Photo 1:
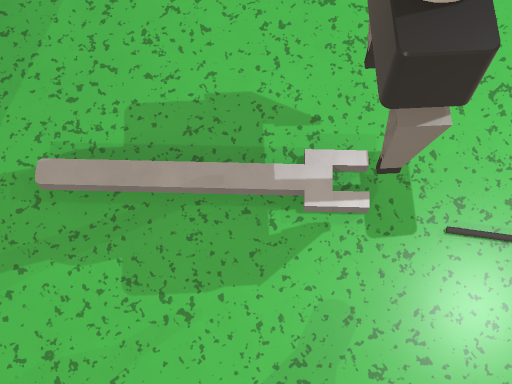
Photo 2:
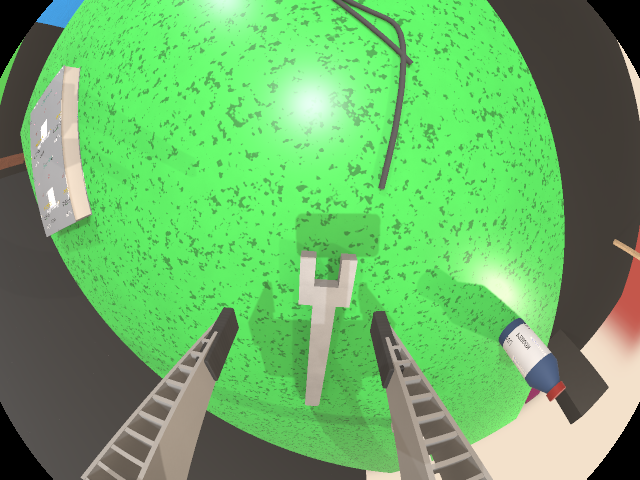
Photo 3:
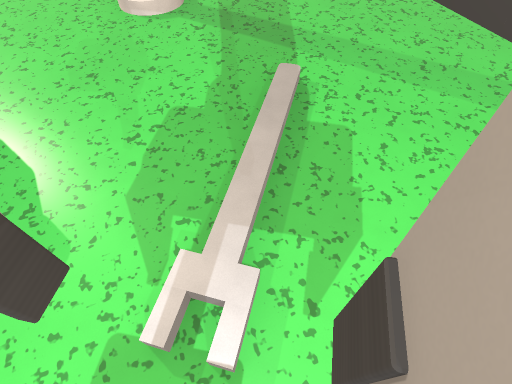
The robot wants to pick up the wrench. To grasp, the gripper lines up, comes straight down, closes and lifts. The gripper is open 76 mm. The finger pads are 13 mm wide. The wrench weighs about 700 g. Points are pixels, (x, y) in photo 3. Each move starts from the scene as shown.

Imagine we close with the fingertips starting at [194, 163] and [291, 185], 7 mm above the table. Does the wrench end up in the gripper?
Yes.

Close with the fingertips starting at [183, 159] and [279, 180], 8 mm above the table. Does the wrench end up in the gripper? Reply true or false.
true
